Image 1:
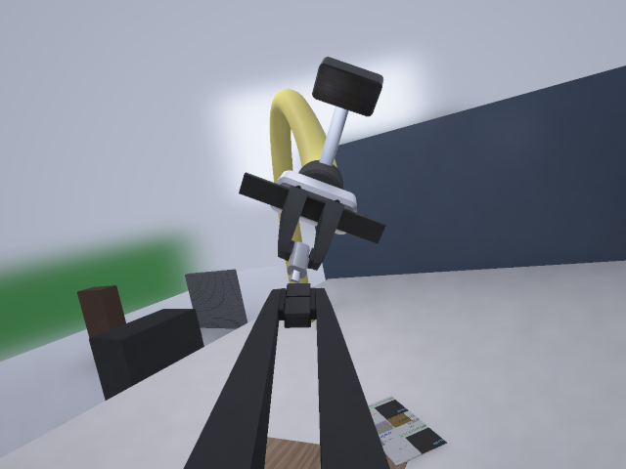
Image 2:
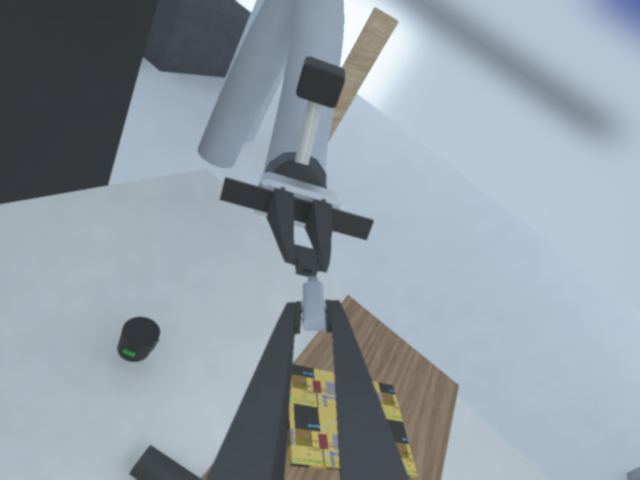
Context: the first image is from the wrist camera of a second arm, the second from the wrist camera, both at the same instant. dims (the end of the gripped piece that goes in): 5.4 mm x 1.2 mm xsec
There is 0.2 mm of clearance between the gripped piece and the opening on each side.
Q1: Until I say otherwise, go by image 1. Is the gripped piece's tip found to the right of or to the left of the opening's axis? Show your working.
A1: Tip at (294, 281), opening at (298, 289)
Gap along the axis ≈ 8.2 mm
Pushed straight in, it lands at (294, 289)
Its miss has a component of 4.6 px to the left
Scale that way ≈ 2.05 px/mm
Offset = 4.6 / 2.05 = 2.2 mm
So: Left

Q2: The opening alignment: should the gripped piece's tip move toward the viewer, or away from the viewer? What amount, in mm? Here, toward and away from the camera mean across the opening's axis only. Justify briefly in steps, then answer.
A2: Image 1: tip at (294, 281), opening at (298, 289)
Image 2: tip at (312, 277), opening at (307, 270)
Let g be the gap along the axis, d the offset away from image 1's camera, and s the offset to the right in image 1
s ≈ -2.2 mm
In image 1 it looks 4.3 mm out along the axis: 0.49 g - 0.87 d - 0.01 s = 4.3
In image 2 it looks 3.9 mm out along the axis: 0.43 g + 0.85 d - 0.31 s = 3.9
Solving: g = 8.1 mm, d = -0.3 mm
So: 0.3 mm away

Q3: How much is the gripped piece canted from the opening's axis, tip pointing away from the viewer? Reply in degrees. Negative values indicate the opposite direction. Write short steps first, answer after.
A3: Tip at (294, 281)
30 mm back along its center line: (299, 257)
If it were straight, that would be at (296, 256)
The difference has a component of 0.6 px away from the viewer
At about 1.57 px/mm, that's 0.6 / 1.57 = 0.4 mm
Its tail end leans asin(0.4 / 30) = 1° that way, so its tip points toward the viewer
So: -1

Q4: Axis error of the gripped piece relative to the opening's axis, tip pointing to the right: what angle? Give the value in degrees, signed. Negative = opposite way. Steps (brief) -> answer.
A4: Tip at (294, 281)
30 mm back along its center line: (299, 257)
If it were straight, that would be at (296, 256)
The difference has a component of 3.0 px to the right
At about 1.73 px/mm, that's 3.0 / 1.73 = 1.7 mm
Its tail end leans asin(1.7 / 30) = 3° that way, so its tip points to the left
So: -3

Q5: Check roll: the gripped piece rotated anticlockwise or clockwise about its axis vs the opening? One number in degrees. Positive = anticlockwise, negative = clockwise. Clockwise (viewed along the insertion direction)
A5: +20

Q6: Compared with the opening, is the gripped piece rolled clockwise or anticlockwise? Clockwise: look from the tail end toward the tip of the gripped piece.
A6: Anticlockwise
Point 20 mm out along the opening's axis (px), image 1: (299, 271)
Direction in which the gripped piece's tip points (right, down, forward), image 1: [-0.03, 0.36, -0.93]
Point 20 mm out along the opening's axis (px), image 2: (309, 287)
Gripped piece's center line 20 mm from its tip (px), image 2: (313, 295)
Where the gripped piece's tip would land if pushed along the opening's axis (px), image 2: (311, 270)
